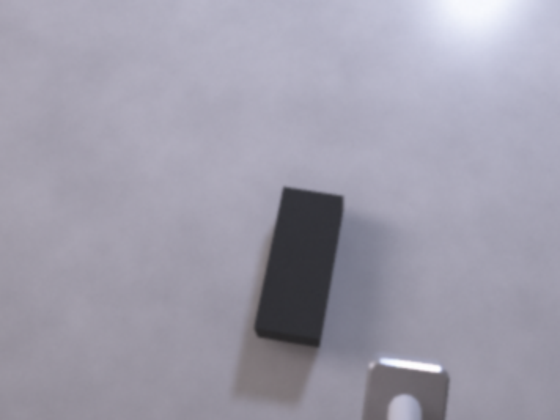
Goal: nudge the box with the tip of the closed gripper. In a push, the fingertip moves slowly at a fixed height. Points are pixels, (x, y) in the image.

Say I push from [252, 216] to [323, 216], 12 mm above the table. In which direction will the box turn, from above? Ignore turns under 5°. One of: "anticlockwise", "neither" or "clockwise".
clockwise

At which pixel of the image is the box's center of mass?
[301, 265]

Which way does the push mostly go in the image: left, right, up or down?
right
